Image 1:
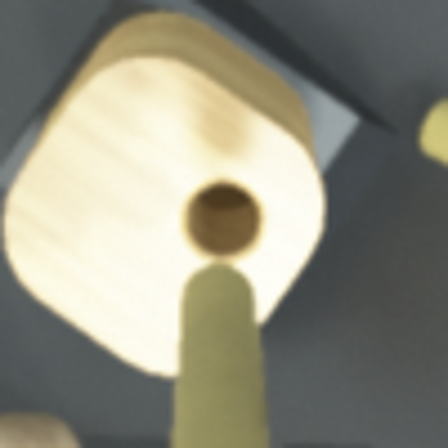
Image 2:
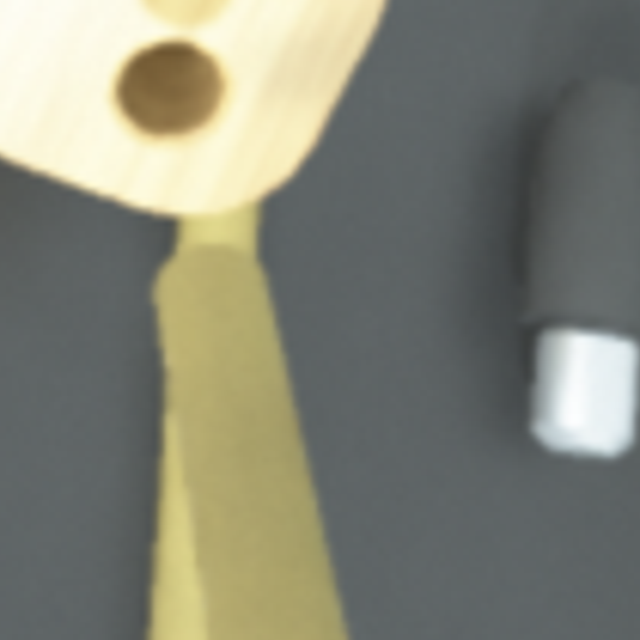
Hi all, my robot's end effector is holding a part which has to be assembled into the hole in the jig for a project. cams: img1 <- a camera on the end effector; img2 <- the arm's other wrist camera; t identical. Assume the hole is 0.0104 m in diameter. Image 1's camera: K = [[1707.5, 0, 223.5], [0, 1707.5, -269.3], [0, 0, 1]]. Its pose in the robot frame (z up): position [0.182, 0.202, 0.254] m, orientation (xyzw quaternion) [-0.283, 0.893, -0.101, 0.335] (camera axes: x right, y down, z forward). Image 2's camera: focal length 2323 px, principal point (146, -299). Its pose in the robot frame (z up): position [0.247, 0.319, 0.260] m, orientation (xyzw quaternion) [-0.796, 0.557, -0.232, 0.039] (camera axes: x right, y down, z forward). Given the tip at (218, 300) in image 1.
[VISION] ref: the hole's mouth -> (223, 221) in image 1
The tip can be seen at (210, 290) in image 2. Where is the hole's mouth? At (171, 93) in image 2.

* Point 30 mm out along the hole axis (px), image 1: (218, 293)
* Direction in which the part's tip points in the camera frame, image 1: [-0.01, 0.00, 1.00]
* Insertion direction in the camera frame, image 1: [0.02, 0.00, 1.00]
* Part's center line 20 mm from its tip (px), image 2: (240, 447)
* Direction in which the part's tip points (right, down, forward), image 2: [-0.08, -0.34, 0.94]
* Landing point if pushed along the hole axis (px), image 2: (174, 92)
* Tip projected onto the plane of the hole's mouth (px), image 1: (223, 218)
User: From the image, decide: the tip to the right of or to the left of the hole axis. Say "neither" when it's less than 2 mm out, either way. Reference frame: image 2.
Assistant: neither
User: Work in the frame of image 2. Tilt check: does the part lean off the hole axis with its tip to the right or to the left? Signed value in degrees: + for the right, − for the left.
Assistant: 0
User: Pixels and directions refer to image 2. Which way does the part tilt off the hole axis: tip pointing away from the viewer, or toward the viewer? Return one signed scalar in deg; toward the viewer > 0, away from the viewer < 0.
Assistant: 1
